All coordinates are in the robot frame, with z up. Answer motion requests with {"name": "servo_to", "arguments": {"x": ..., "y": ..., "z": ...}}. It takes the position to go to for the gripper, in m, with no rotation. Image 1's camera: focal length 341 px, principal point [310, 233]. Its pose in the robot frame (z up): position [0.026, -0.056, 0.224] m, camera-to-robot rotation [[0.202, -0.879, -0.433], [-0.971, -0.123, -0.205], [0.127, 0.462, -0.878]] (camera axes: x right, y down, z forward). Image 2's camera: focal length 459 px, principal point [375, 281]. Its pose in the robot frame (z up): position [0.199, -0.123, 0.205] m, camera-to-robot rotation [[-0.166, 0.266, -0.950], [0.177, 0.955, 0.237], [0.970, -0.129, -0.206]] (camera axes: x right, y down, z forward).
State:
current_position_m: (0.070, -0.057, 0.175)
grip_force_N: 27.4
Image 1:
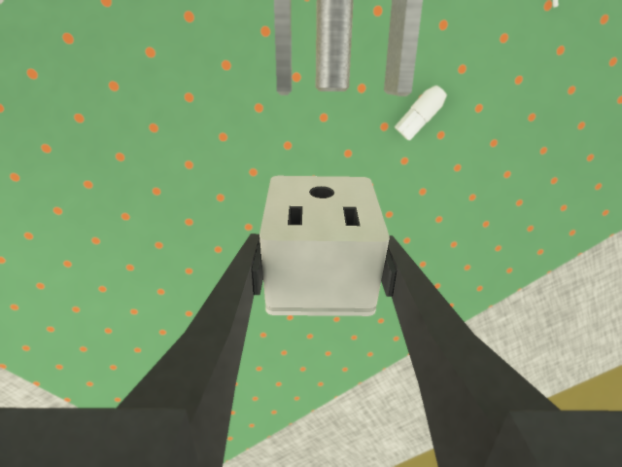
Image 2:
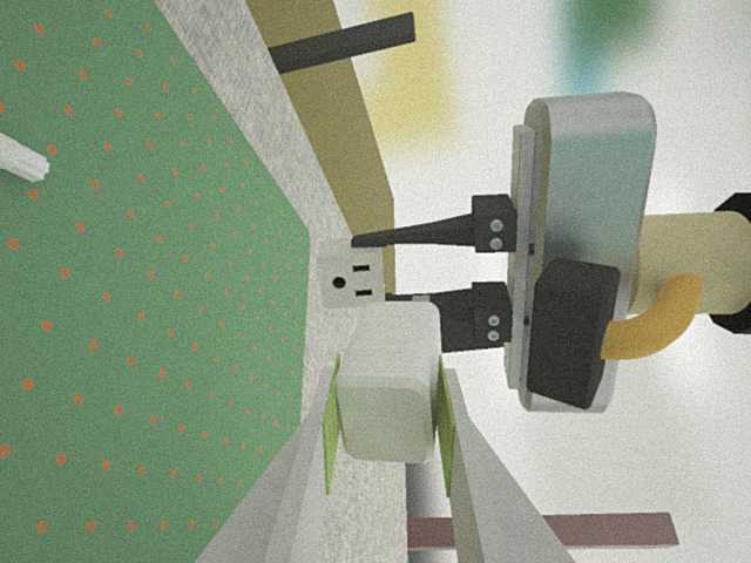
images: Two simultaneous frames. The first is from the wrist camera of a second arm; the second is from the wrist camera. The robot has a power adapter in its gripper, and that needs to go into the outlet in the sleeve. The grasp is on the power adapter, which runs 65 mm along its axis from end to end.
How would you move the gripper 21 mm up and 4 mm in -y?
{"name": "servo_to", "arguments": {"x": 0.070, "y": -0.061, "z": 0.196}}
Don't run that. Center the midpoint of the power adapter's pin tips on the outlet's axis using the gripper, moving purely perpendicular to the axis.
{"name": "servo_to", "arguments": {"x": 0.074, "y": -0.059, "z": 0.151}}
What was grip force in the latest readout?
27.4 N
